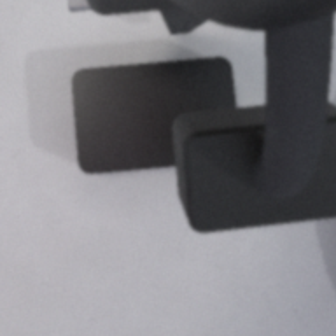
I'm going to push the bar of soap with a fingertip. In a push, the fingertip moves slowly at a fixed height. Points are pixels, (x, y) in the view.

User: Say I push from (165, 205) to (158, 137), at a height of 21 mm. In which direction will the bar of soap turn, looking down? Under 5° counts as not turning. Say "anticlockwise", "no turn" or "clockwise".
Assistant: no turn
